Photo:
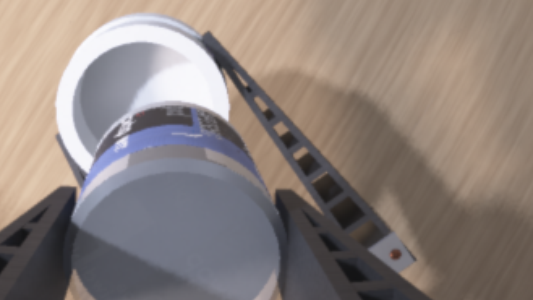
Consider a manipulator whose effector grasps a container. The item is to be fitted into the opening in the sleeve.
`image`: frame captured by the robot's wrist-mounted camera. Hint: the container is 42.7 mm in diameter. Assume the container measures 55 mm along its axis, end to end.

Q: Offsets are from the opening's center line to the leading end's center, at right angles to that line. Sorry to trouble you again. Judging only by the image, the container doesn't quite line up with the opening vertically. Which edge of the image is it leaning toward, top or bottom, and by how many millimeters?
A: Bottom, 3.4 mm

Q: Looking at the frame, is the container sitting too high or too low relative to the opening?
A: Too low

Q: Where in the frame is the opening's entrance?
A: (142, 111)

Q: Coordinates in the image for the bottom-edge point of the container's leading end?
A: (171, 241)

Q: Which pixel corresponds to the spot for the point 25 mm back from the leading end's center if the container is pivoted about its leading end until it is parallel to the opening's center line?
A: (171, 211)

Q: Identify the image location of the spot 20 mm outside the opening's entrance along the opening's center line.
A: (139, 125)

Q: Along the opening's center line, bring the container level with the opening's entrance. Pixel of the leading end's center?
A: (172, 120)

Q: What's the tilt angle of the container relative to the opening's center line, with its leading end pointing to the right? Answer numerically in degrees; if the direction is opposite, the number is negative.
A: -1.0

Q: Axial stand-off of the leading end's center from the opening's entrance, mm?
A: Hard to tell from nearly end-on: about 58 to 83 mm. A look from the side would help.

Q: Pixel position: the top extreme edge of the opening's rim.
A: (141, 41)

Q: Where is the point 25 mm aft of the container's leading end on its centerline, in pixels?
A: (173, 210)

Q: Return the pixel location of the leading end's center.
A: (172, 176)
